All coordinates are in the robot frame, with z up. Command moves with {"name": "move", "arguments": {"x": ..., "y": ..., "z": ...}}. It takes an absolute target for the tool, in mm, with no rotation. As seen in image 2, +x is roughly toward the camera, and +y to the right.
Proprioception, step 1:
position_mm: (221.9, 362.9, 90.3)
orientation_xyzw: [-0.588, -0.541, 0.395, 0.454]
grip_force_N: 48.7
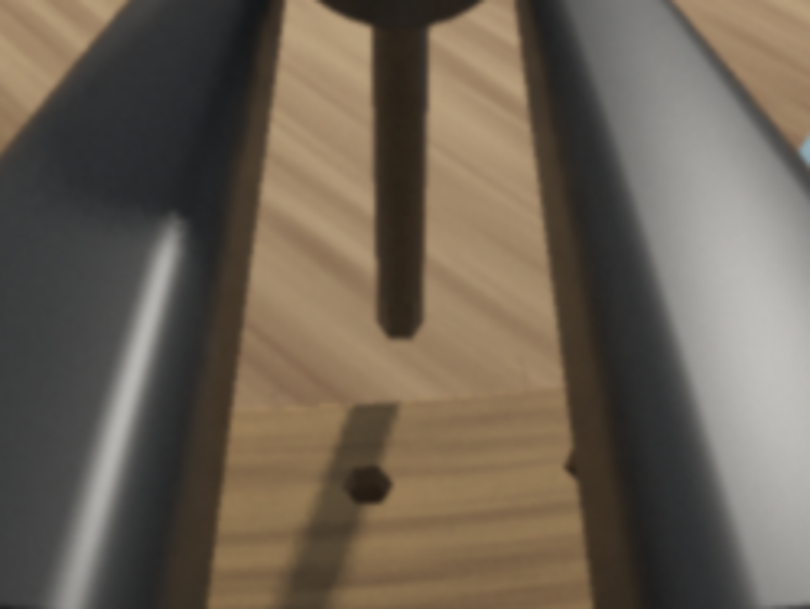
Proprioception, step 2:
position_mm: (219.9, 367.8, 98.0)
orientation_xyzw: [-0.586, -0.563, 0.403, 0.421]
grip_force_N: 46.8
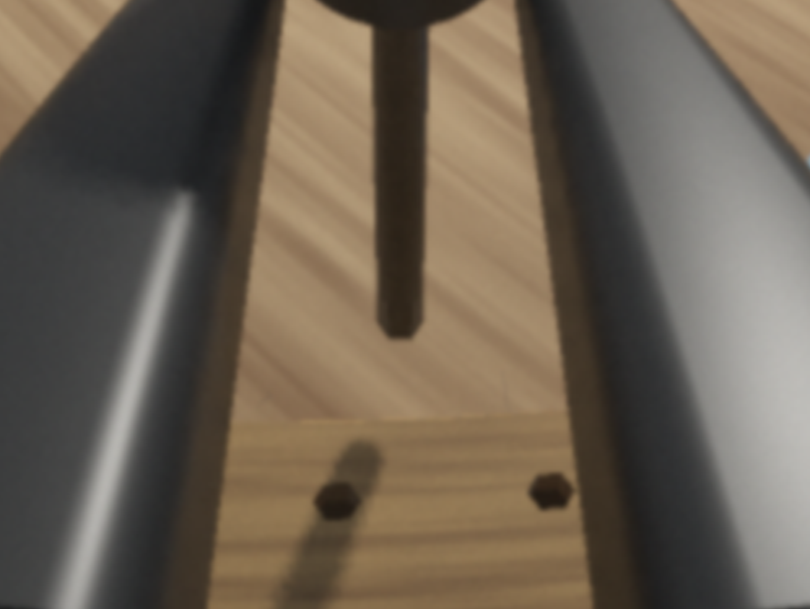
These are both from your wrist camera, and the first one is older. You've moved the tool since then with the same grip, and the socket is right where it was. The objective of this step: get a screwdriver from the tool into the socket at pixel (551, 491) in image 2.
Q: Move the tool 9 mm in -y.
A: {"name": "move", "arguments": {"x": 219.9, "y": 358.8, "z": 98.0}}
